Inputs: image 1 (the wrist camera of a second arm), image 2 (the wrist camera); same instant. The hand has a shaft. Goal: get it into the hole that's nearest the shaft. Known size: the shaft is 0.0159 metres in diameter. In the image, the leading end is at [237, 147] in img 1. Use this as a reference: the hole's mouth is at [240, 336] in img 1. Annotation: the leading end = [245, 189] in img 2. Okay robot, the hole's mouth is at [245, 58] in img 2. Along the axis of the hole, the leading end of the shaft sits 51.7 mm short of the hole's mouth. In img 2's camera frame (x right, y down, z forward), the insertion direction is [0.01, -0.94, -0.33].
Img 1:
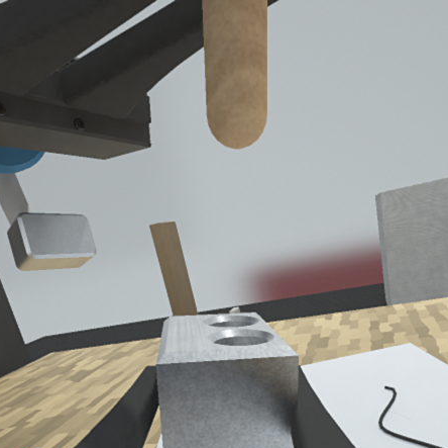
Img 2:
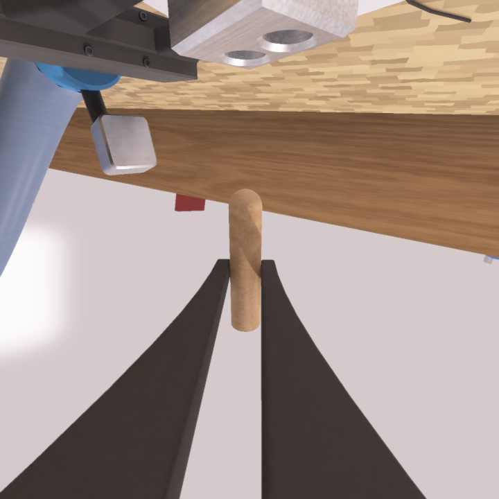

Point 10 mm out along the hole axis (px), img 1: [240, 303]
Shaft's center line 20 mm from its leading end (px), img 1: [235, 60]
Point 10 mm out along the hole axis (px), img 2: [245, 87]
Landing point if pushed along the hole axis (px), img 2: [245, 58]
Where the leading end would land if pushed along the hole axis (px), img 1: [241, 336]
